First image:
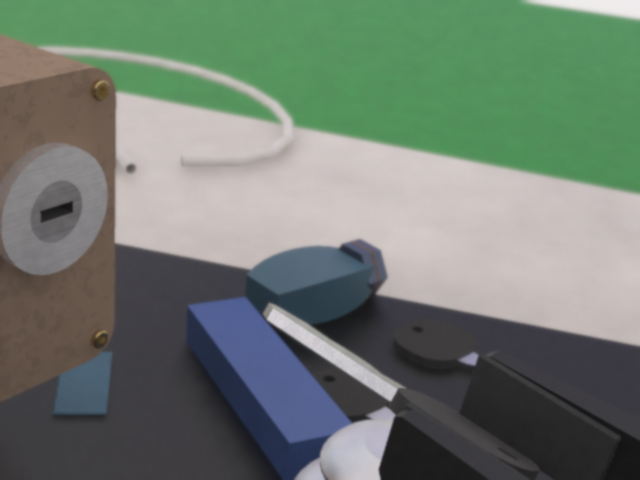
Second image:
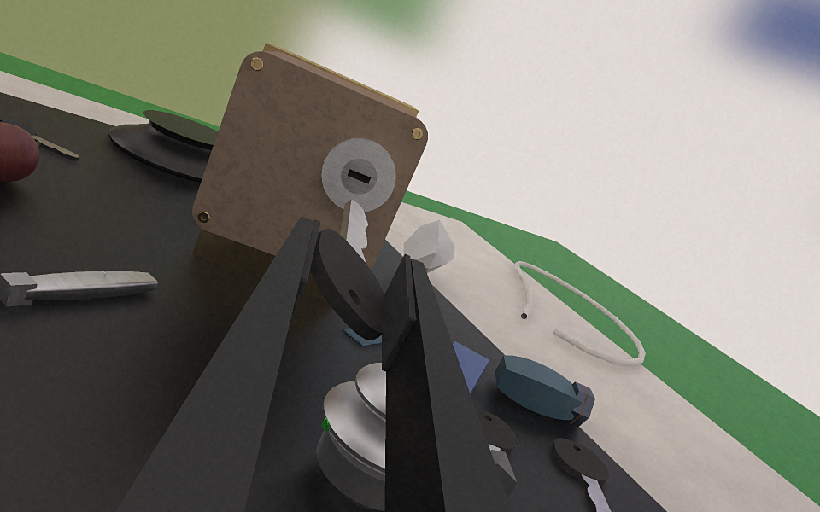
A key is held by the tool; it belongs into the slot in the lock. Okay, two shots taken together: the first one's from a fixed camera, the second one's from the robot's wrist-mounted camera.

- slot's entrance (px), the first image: x=56, y=211
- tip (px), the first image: x=269, y=309
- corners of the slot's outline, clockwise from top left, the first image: x=40, y=211, x=72, y=200, x=72, y=212, x=40, y=223
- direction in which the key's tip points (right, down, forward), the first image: [-0.76, -0.45, 0.48]
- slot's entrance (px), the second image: x=359, y=176
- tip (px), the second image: x=357, y=208
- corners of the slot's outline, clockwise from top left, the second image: x=349, y=168, x=371, y=177, x=368, y=184, x=347, y=175
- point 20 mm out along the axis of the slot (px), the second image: x=360, y=187
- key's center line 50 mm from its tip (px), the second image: x=349, y=293
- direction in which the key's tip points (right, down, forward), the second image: [-0.04, -0.45, 0.89]
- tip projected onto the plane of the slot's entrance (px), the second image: x=353, y=167
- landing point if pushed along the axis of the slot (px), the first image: x=43, y=206

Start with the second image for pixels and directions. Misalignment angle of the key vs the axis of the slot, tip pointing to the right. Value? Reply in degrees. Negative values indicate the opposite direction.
4

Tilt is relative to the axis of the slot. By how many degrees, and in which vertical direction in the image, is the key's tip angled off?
8° up

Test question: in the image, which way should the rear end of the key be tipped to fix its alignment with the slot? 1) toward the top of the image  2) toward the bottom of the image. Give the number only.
1

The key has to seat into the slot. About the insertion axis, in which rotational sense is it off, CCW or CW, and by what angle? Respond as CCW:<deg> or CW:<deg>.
CW:31

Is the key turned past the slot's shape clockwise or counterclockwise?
clockwise

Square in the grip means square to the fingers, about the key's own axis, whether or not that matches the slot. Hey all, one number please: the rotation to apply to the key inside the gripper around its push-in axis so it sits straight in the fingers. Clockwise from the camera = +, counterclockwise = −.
-31°

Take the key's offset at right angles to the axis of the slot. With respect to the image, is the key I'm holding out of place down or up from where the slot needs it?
up

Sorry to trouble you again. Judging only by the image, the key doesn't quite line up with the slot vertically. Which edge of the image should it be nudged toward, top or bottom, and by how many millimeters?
Bottom, 3.6 mm
